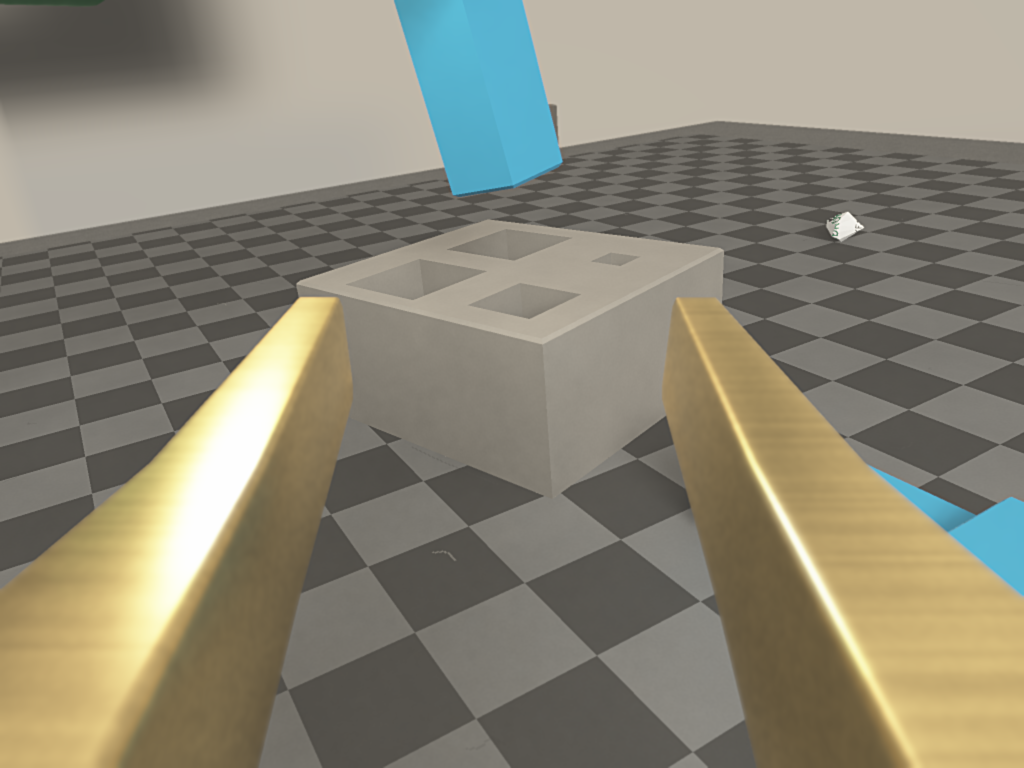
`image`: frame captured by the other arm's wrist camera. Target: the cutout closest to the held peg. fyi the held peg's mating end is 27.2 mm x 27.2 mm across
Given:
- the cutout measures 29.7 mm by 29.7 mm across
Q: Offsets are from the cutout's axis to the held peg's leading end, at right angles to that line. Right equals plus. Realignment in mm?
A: 2.4 mm
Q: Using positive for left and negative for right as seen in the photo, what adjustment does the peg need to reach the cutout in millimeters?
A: -2.4 mm
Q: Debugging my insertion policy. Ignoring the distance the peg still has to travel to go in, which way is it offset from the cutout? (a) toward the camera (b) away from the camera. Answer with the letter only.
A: a
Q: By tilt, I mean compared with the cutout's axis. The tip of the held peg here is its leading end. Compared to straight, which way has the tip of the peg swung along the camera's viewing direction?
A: Toward the camera
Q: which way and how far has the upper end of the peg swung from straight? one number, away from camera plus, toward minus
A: +2°
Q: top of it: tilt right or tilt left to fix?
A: right
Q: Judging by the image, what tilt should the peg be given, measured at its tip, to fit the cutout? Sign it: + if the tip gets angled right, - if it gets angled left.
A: -11°
